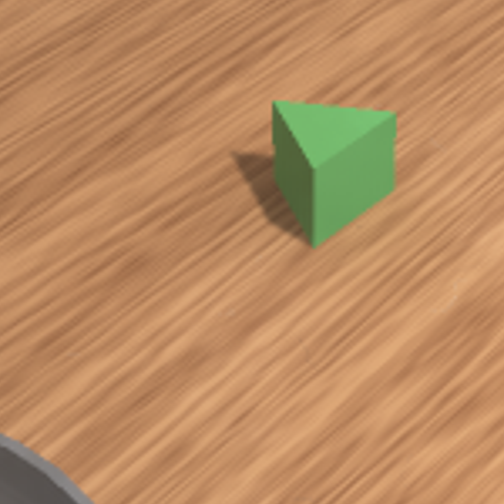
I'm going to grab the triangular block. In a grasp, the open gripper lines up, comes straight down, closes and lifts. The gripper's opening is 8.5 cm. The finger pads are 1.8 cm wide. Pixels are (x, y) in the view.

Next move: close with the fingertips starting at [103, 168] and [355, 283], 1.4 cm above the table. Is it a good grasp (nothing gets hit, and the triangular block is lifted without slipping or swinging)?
No.
